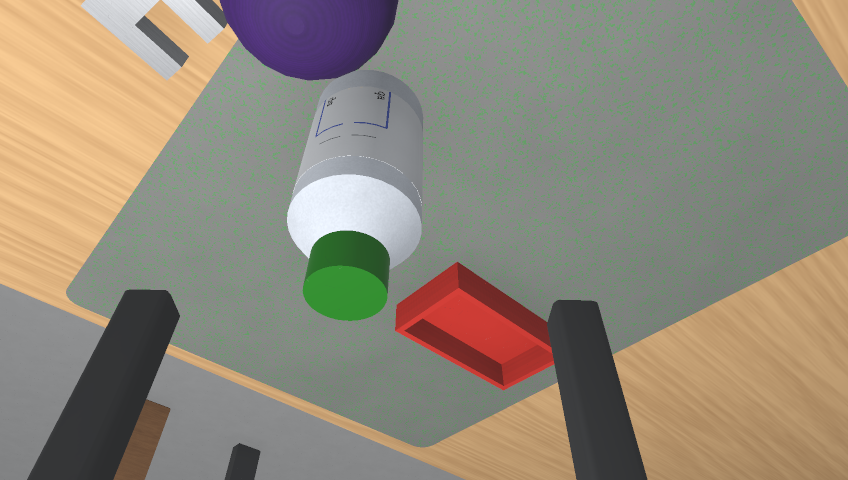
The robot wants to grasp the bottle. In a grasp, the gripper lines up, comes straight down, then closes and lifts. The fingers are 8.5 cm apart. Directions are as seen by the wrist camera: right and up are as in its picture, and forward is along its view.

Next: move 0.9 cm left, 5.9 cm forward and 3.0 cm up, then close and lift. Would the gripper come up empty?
Yes.

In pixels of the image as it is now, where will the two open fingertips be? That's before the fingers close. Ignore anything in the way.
(230, 192) and (483, 199)
